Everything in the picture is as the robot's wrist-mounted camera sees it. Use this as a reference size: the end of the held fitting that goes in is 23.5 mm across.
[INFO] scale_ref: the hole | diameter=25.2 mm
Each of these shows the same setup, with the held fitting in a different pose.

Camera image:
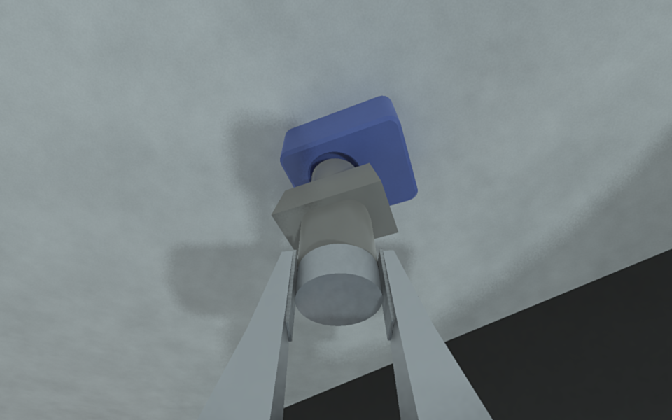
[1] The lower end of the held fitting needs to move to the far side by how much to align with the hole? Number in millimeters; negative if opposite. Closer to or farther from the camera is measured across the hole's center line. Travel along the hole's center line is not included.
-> 0

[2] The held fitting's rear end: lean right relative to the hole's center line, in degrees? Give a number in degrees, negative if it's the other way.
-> 0

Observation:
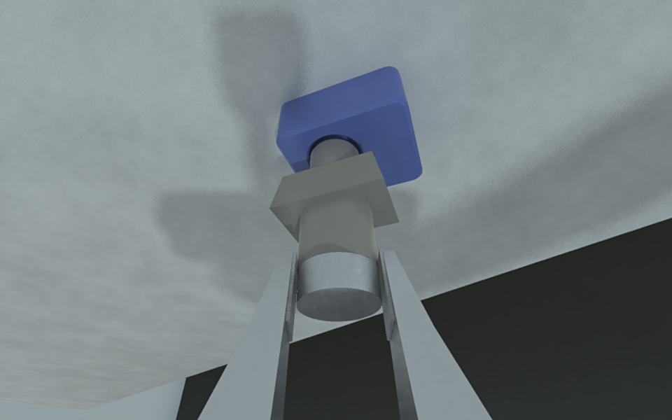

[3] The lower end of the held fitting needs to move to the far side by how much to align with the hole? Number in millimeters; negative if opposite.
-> 0

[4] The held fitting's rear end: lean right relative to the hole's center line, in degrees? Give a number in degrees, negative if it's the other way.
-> 0
